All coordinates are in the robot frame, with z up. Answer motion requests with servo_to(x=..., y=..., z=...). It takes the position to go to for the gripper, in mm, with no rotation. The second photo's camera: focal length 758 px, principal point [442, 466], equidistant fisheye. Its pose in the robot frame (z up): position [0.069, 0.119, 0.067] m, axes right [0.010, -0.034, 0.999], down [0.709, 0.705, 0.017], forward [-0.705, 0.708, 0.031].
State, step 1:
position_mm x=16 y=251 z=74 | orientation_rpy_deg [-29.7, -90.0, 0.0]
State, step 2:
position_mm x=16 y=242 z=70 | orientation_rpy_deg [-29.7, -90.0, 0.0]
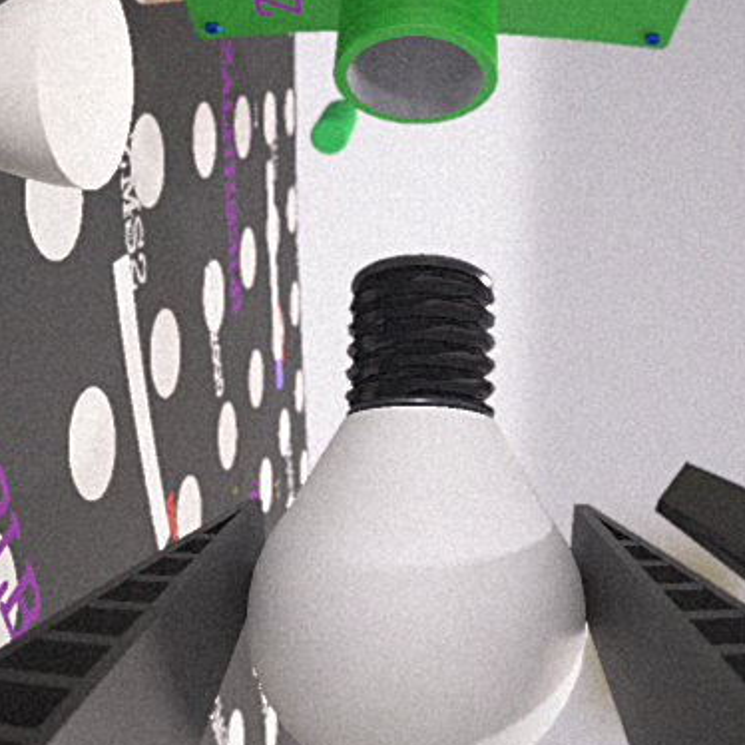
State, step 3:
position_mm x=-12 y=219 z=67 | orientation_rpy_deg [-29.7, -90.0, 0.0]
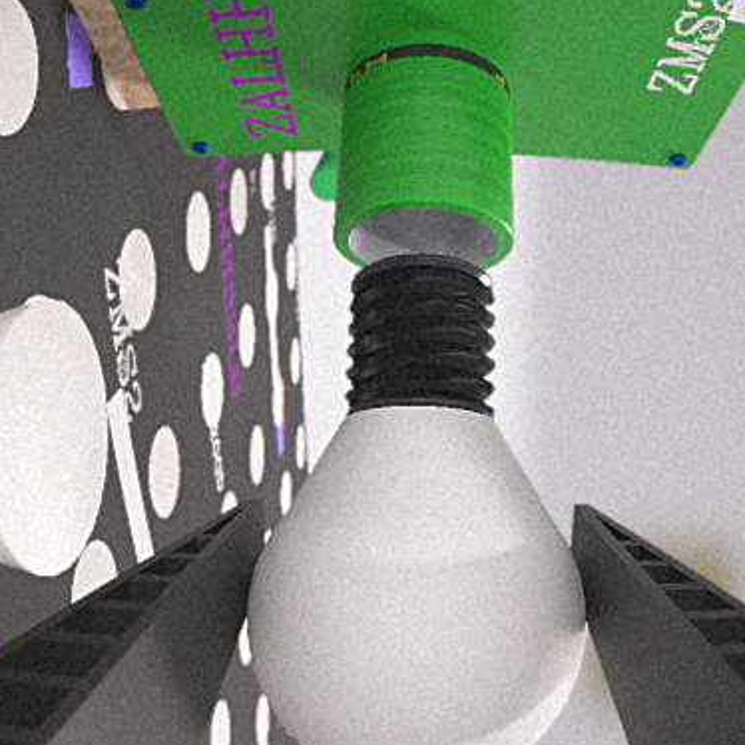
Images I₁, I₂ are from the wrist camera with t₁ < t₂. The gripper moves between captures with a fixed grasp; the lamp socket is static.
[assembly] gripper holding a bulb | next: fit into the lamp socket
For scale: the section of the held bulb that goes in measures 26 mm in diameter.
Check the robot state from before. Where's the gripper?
x=-12 y=219 z=67

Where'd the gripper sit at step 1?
x=16 y=251 z=74
